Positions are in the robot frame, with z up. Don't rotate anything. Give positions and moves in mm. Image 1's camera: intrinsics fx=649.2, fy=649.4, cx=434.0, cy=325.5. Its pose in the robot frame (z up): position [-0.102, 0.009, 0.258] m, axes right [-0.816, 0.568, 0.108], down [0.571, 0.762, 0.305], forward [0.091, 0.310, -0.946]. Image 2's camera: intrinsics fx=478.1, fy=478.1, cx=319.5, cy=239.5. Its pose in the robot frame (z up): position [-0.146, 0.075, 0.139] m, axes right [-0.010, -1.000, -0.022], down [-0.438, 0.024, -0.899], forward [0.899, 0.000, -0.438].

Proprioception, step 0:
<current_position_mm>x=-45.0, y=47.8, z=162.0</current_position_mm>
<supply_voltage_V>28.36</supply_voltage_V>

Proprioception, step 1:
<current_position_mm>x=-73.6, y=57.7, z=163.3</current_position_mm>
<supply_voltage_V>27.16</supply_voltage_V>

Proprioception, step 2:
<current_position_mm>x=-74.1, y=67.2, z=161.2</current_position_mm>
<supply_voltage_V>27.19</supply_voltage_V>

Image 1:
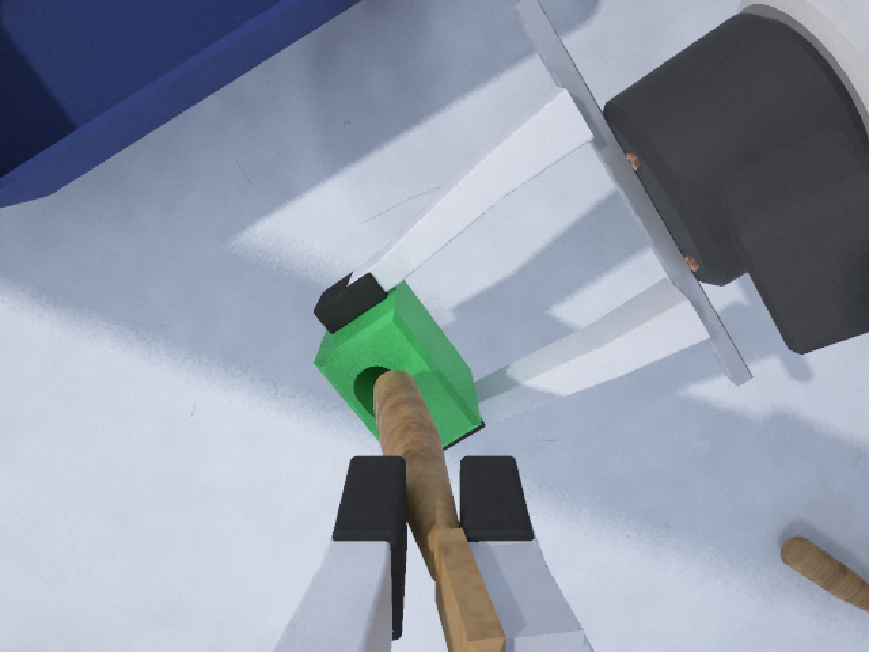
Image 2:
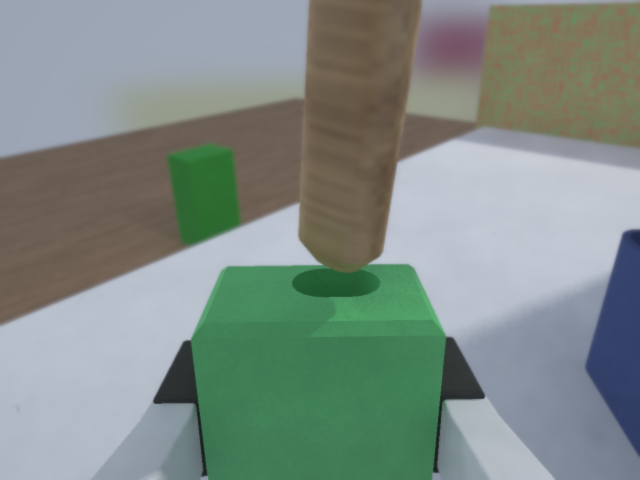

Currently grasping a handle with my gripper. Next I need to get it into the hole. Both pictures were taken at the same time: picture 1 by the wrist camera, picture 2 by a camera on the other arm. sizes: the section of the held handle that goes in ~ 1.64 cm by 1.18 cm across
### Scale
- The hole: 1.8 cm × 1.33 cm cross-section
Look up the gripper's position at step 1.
x=-73.6, y=57.7, z=163.3

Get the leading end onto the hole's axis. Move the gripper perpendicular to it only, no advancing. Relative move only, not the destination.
x=4.8, y=0.3, z=-0.4
